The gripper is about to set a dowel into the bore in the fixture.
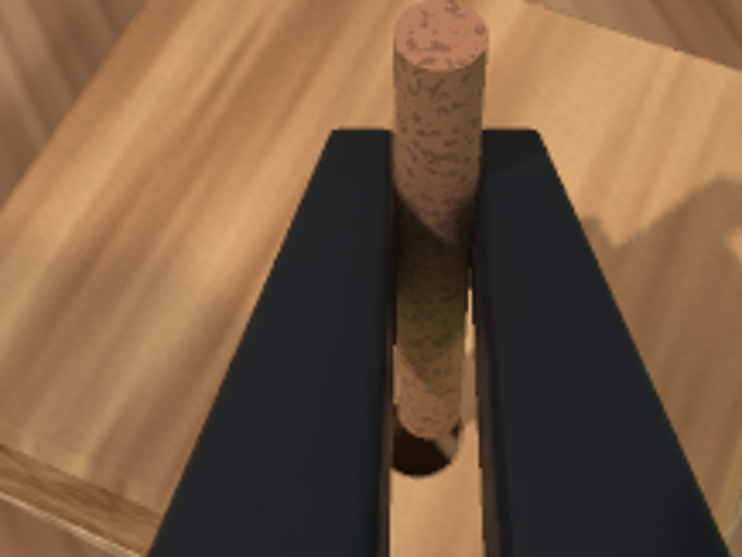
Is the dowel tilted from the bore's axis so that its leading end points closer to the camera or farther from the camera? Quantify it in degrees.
3° closer
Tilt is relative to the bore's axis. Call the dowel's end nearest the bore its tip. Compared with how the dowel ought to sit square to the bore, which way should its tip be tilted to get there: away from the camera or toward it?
Away from the camera
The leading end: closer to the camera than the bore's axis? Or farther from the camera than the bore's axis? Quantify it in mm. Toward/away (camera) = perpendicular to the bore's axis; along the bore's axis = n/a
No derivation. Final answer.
1.9 mm farther
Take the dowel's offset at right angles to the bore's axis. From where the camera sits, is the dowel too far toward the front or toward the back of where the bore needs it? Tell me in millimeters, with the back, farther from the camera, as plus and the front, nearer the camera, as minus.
+1.9 mm
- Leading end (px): (429, 410)
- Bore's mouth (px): (418, 434)
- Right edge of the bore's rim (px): (460, 434)
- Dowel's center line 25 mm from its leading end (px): (433, 270)
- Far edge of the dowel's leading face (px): (428, 382)
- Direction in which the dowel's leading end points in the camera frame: [-0.01, 0.56, 0.83]
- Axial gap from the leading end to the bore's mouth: 1.4 mm
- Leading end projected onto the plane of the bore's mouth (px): (428, 415)
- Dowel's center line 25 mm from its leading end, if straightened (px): (429, 286)
